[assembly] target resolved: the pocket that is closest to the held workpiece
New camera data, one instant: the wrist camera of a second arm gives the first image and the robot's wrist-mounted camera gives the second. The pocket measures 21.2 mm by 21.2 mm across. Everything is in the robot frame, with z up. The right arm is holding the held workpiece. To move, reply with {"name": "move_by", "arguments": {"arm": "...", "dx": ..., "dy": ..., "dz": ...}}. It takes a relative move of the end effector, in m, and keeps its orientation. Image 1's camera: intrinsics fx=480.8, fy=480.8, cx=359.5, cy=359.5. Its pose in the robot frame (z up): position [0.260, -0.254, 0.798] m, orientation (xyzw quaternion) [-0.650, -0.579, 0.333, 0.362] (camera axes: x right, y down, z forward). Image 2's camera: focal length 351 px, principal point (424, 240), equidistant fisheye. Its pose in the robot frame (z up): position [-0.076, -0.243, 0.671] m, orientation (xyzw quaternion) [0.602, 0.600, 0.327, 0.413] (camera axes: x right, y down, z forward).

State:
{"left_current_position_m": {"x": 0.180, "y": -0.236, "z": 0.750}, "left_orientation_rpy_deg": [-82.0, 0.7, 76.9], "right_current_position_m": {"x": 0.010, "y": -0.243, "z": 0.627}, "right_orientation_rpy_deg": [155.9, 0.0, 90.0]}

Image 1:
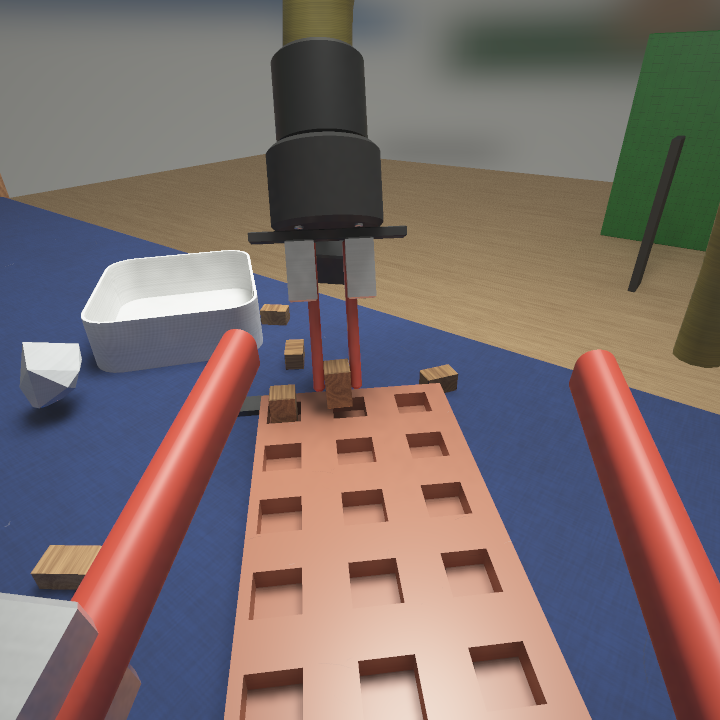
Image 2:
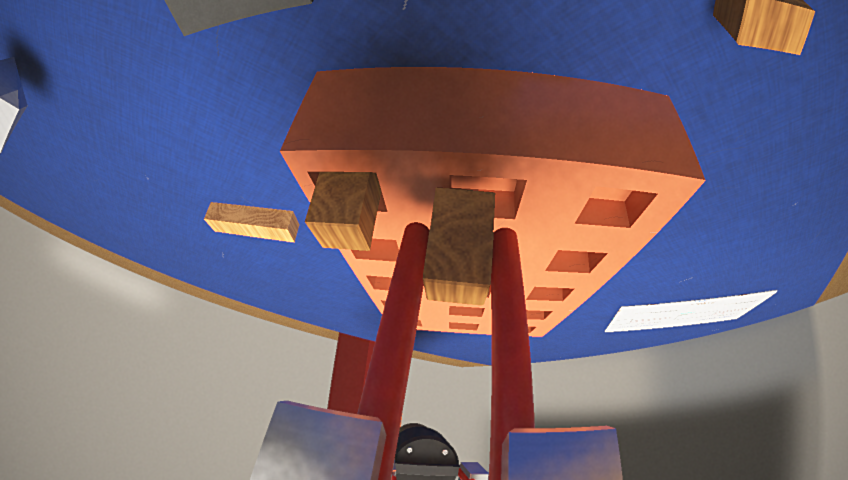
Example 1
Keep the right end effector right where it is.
{"name": "move_by", "arguments": {"arm": "right", "dx": 0.000, "dy": 0.000, "dz": 0.000}}

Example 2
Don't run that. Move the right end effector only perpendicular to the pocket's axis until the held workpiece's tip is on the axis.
{"name": "move_by", "arguments": {"arm": "right", "dx": 0.002, "dy": 0.006, "dz": 0.000}}
